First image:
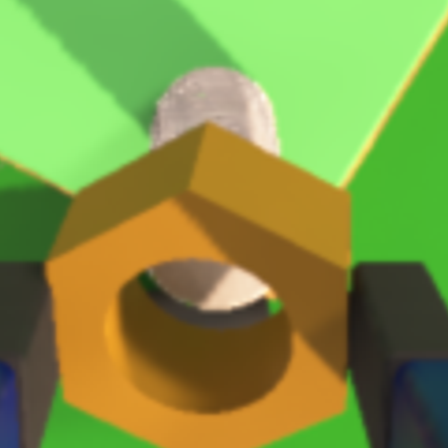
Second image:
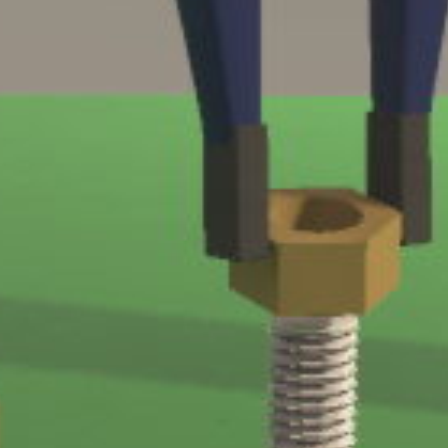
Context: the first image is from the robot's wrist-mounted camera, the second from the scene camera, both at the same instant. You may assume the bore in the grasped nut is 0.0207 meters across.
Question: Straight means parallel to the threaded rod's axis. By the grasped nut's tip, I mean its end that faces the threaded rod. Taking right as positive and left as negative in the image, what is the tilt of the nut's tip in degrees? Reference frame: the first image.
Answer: 7°

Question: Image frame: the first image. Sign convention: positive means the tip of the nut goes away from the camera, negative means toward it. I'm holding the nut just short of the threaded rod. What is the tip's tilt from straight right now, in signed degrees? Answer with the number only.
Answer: -9

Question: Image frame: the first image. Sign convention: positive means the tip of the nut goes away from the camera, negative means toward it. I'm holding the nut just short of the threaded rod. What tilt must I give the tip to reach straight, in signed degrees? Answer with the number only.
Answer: 9
